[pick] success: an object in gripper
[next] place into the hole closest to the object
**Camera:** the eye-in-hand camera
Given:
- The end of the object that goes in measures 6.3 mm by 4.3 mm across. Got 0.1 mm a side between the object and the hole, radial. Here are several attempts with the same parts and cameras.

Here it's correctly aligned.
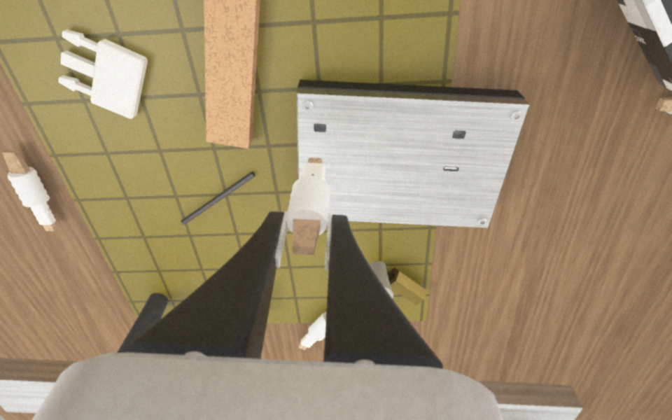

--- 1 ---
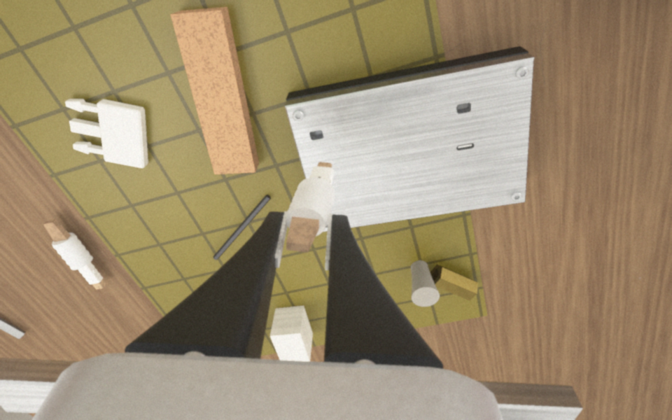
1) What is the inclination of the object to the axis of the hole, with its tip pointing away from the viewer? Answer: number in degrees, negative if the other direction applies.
+1
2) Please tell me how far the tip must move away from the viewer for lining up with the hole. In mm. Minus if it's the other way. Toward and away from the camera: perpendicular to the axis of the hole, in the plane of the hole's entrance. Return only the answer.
-2
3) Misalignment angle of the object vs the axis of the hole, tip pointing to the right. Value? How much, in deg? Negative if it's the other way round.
+6
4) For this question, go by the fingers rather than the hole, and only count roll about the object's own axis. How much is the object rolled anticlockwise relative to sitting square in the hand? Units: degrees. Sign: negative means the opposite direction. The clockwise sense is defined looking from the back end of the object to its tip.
0
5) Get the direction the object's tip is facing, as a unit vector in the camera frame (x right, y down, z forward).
[0.13, -0.53, 0.84]

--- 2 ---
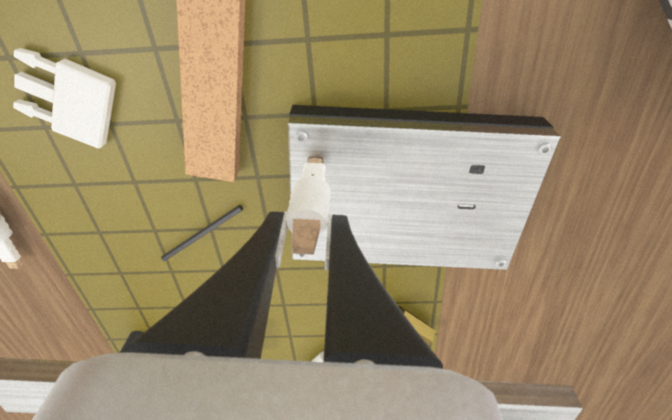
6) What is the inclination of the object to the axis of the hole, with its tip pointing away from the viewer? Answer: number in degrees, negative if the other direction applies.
0
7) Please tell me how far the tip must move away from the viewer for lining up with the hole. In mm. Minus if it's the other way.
0
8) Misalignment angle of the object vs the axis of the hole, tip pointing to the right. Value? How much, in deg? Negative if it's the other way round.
0
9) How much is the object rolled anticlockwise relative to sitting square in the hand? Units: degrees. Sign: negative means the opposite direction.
0
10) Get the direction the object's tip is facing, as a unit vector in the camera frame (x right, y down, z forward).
[0.03, -0.58, 0.82]

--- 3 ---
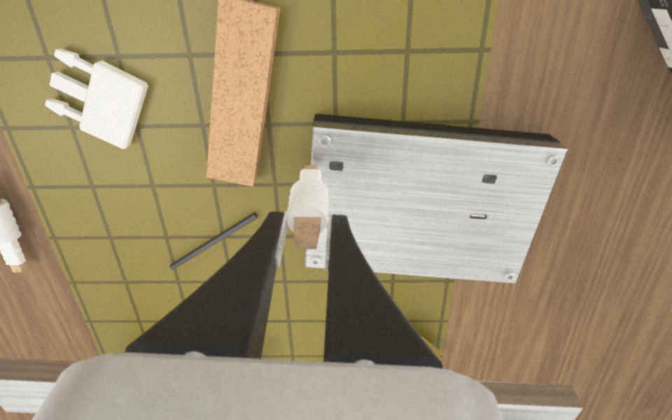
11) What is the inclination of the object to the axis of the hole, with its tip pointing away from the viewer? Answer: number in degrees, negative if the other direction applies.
0
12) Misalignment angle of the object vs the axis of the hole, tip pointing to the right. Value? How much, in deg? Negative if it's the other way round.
-2
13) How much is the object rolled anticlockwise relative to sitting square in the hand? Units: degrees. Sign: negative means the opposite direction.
0
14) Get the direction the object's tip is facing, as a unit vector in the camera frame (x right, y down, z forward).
[-0.02, -0.49, 0.87]

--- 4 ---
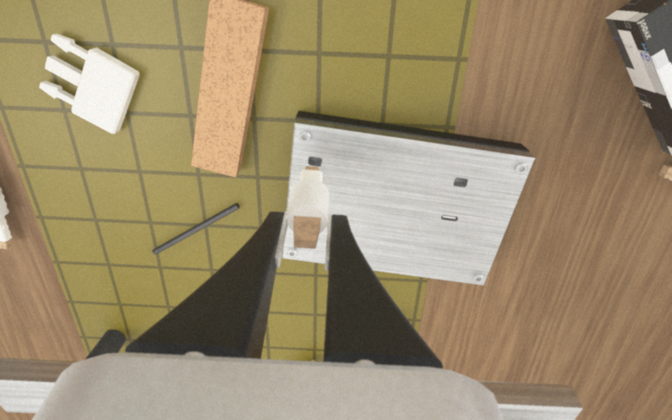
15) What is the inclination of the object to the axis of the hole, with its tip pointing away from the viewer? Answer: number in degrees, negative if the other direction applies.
0
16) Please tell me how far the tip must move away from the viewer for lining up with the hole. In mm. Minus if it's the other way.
+2
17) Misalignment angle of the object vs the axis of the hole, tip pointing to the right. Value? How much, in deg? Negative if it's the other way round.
-3
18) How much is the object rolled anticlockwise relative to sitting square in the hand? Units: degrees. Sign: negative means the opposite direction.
-2
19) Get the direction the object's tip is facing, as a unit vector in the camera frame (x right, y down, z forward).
[-0.01, -0.48, 0.88]

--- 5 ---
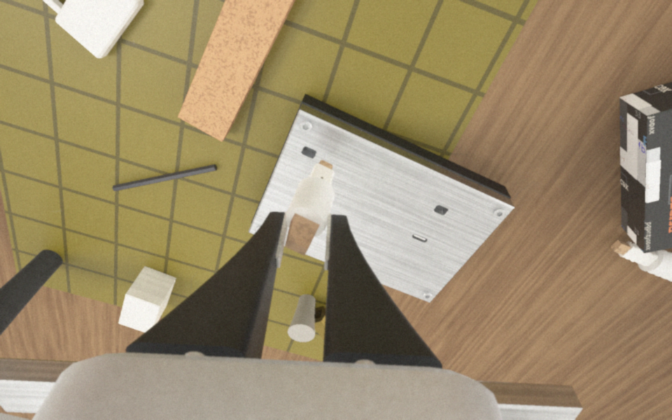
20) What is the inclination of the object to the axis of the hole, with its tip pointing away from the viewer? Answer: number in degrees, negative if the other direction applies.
+1
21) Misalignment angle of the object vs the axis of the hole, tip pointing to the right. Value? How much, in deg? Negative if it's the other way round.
+4
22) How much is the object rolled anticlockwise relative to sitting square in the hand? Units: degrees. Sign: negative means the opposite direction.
-23
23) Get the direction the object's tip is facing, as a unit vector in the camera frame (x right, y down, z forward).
[0.14, -0.53, 0.83]
